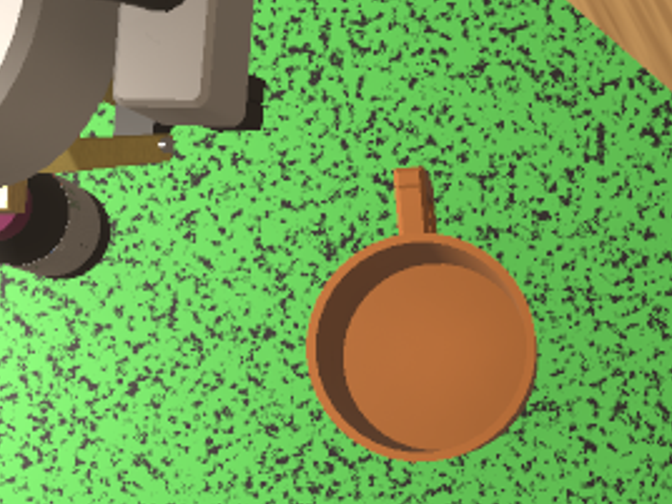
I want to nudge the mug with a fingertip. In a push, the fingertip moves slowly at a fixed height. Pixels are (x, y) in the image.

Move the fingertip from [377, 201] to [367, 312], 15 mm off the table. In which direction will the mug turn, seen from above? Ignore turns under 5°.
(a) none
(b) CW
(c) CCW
c
